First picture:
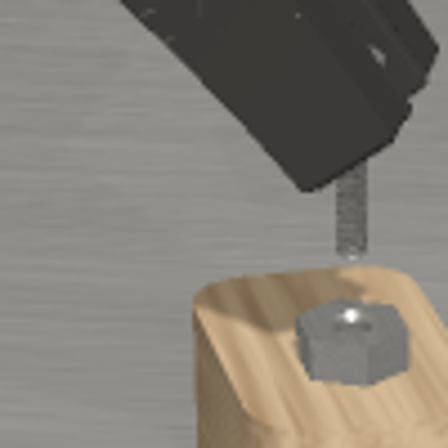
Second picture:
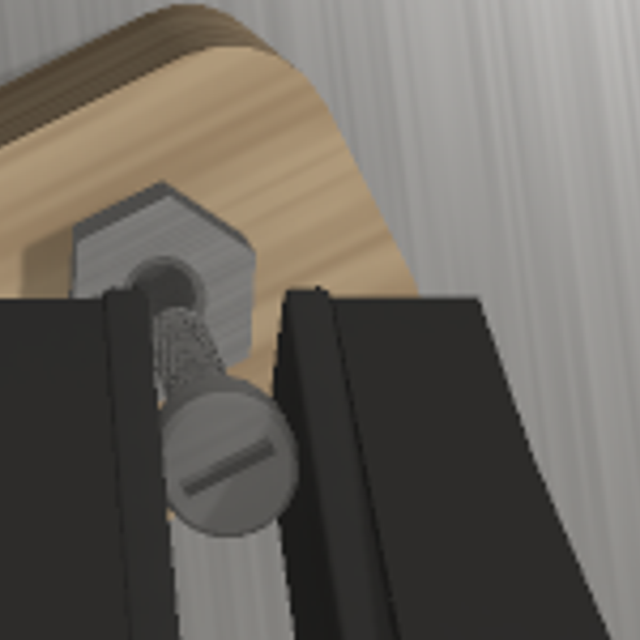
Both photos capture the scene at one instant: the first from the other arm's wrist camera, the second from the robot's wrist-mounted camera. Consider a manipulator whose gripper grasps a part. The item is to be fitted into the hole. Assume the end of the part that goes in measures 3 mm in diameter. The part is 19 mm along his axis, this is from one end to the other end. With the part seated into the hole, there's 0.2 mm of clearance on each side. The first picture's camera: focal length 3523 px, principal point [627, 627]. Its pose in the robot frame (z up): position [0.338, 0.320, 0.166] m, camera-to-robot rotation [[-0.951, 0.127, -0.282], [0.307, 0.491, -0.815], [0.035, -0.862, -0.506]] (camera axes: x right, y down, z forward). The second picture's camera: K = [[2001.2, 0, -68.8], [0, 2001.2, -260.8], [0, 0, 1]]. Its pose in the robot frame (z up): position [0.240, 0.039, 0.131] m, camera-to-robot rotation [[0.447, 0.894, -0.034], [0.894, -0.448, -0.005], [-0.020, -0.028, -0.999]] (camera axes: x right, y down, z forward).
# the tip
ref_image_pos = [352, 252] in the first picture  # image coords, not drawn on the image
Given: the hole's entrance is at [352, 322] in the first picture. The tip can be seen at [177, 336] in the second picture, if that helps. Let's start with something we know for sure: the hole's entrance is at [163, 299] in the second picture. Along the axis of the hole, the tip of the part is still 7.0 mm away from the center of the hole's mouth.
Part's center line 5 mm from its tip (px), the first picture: [351, 200]
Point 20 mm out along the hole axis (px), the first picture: [351, 117]
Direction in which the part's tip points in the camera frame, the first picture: [-0.03, 0.86, 0.51]
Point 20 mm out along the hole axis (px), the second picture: [209, 419]
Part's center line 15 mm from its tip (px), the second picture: [215, 435]
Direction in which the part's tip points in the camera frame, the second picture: [0.02, 0.03, 1.00]
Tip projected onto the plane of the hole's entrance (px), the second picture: [163, 300]
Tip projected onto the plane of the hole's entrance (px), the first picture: [352, 322]
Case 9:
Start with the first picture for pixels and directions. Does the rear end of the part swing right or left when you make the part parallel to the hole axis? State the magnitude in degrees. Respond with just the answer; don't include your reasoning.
0 deg
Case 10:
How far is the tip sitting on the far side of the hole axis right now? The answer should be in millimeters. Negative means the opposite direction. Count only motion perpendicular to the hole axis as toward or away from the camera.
0.0
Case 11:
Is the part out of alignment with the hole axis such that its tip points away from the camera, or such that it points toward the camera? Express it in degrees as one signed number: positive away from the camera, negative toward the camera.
0
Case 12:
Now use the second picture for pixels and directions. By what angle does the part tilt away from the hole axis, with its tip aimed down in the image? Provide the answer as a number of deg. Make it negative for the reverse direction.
0
